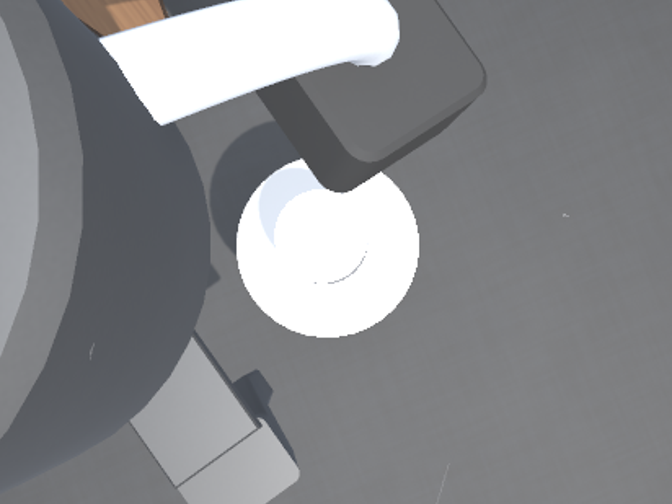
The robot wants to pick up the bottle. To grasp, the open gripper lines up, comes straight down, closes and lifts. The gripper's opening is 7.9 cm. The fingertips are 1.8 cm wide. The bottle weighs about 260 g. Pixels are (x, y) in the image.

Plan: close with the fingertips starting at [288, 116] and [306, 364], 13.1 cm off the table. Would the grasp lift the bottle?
Yes
